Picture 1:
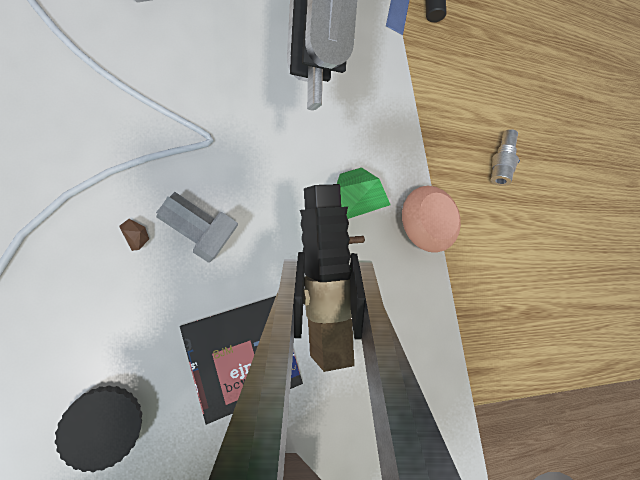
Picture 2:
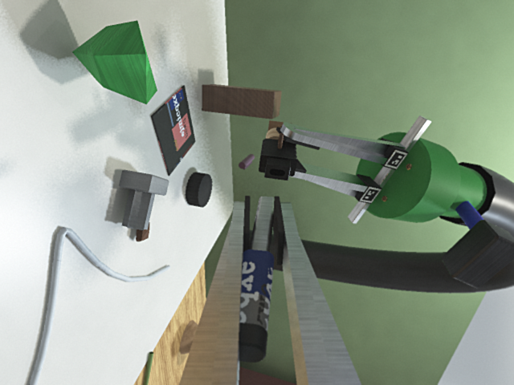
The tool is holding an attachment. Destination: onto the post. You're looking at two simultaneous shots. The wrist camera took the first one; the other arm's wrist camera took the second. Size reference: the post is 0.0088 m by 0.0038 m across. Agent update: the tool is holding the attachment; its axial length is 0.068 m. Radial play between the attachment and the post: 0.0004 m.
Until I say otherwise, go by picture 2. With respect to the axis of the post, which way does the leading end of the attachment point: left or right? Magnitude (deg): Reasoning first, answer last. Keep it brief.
Leading end at x=277, y=172
50 mm back along its center line: x=279, y=138
If it were straight, that would be at x=280, y=144
The difference has a component of 2.7 px left
At about 1.34 px/mm, that's 2.7 / 1.34 = 2.0 mm
Its rear end leans asin(2.0 / 50) = 2° that way, so its leading end points right
Answer: right, 2 degrees

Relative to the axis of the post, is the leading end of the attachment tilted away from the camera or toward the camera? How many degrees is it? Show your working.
Leading end at x=277, y=172
50 mm back along its center line: x=279, y=138
If it were straight, that would be at x=280, y=144
The difference has a component of 6.3 px toward the camera
At about 1.28 px/mm, that's 6.3 / 1.28 = 4.9 mm
Its rear end leans asin(4.9 / 50) = 6° that way, so its leading end points away from the camera
Answer: away, 6 degrees

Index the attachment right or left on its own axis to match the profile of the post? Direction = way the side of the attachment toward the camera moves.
left

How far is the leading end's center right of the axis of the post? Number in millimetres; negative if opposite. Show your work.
Leading end at x=277, y=172, post at x=267, y=199
Gap along the axis ≈ 30.7 mm
Pushed straight on, it lands at x=274, y=196
Its miss has a component of 6.0 px right
Scale that way ≈ 1.9 px/mm
Offset = 6.0 / 1.9 = 3.2 mm
Answer: +3.2

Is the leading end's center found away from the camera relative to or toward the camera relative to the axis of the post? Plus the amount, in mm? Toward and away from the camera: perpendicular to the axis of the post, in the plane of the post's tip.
toward, 2.4 mm

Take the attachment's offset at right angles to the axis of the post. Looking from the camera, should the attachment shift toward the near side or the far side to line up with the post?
Far side

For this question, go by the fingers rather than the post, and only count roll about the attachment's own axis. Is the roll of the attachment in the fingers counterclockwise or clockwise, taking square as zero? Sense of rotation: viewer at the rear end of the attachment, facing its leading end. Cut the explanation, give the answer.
clockwise

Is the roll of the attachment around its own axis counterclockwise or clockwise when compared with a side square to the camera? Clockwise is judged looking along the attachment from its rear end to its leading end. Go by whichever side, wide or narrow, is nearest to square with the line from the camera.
counterclockwise

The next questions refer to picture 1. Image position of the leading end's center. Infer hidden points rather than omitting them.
x=321, y=186

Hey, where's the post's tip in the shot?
x=314, y=106

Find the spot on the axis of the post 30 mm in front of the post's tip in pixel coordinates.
x=312, y=185

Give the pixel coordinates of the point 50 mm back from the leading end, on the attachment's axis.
x=328, y=316

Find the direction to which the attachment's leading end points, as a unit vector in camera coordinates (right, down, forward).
[-0.06, -1.00, -0.07]

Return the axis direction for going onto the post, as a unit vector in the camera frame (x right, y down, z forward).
[0.02, -1.00, 0.00]

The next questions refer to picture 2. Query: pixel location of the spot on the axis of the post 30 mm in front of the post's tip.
x=271, y=175

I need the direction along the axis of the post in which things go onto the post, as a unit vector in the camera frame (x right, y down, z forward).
[-0.11, 0.47, -0.87]

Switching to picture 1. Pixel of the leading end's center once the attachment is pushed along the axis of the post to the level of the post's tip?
x=323, y=104
